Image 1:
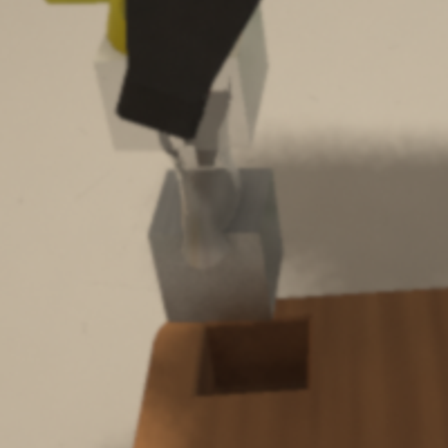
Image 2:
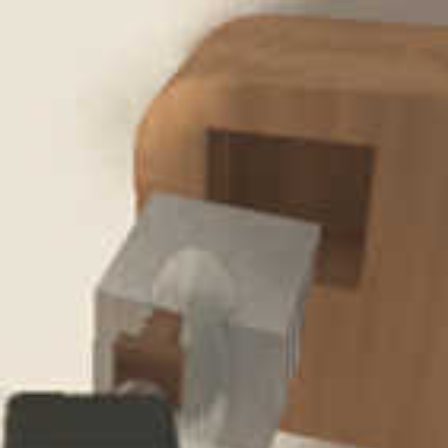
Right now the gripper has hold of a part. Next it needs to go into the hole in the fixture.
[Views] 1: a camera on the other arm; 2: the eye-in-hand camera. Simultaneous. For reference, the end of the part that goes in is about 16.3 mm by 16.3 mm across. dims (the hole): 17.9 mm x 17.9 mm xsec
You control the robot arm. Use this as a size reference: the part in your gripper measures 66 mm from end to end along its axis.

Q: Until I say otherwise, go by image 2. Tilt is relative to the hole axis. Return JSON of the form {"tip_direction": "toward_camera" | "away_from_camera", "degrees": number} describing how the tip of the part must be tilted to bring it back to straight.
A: {"tip_direction": "away_from_camera", "degrees": 3}
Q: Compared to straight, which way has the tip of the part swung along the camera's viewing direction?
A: Toward the camera
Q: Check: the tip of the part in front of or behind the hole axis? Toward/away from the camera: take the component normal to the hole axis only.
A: Behind
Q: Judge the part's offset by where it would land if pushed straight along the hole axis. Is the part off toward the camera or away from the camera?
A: away from the camera
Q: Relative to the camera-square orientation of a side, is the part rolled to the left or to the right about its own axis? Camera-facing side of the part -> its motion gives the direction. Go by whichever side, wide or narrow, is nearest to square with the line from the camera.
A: Left
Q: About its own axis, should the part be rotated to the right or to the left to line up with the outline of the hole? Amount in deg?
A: Left, 4°
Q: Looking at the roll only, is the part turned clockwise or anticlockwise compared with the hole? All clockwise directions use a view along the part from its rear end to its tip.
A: Clockwise
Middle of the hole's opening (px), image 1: [254, 354]
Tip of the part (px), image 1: [227, 288]
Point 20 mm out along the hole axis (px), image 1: [238, 256]
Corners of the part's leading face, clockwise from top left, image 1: [187, 258], [281, 257], [270, 320], [170, 322]
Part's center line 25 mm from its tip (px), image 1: [204, 158]
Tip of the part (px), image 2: [229, 272]
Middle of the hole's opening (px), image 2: [282, 212]
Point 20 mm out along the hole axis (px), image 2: [240, 310]
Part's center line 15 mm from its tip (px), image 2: [188, 366]
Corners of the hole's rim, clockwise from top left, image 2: [205, 130], [375, 148], [358, 294], [202, 268]
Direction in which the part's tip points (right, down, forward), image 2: [0.38, -0.53, 0.76]
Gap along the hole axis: 13.8 mm
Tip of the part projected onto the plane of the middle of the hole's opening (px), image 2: [259, 209]
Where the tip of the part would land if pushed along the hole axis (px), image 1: [238, 355]
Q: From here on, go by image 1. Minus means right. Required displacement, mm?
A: -2.5 mm
